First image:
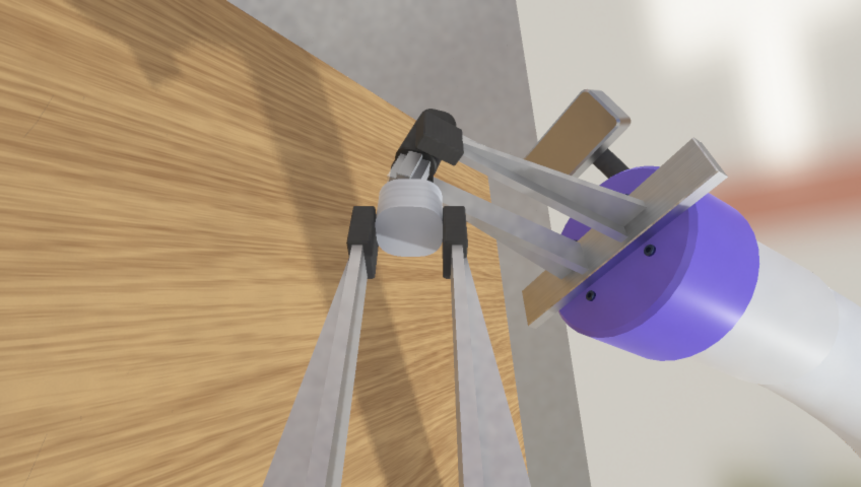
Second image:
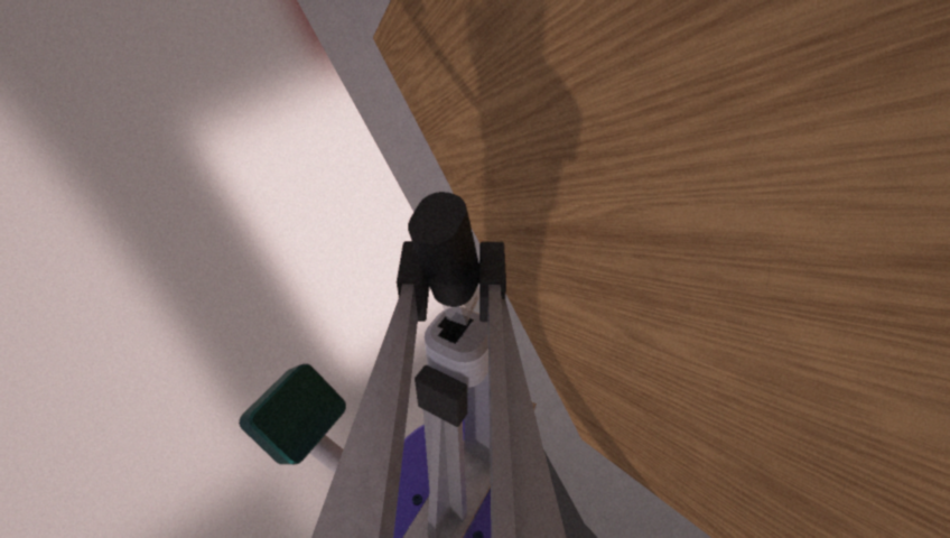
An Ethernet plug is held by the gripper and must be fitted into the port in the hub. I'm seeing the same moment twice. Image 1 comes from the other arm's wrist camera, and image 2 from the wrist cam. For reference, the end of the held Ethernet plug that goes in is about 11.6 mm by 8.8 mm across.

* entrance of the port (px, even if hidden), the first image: [412, 197]
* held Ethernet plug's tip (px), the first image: [402, 187]
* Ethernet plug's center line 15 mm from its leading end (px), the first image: [415, 164]
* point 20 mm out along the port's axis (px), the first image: [413, 163]
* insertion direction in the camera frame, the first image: [-0.01, 0.70, -0.71]
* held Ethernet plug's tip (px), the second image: [464, 307]
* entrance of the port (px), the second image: [455, 327]
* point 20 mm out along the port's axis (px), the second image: [454, 284]
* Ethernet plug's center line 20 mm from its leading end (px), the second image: [454, 274]
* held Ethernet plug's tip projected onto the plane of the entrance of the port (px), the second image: [464, 321]
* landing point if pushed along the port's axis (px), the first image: [401, 199]

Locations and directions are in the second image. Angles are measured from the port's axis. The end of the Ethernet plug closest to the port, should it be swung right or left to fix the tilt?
It should be swung left.

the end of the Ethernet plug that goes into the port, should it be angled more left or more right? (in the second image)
left

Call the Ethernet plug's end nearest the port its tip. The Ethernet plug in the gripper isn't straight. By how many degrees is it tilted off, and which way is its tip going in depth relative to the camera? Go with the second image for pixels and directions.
14°, tip away from the camera

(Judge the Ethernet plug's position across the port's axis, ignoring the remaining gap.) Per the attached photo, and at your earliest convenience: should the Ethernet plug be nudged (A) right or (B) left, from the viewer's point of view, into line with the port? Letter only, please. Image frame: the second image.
B

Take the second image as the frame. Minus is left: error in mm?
2.9 mm

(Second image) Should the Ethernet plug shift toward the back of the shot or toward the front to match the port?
Toward the front

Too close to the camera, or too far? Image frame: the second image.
Too far.

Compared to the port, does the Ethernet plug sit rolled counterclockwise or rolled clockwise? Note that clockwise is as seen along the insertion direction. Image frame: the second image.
counterclockwise

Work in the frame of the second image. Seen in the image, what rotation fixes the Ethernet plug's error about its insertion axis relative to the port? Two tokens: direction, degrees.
clockwise 6
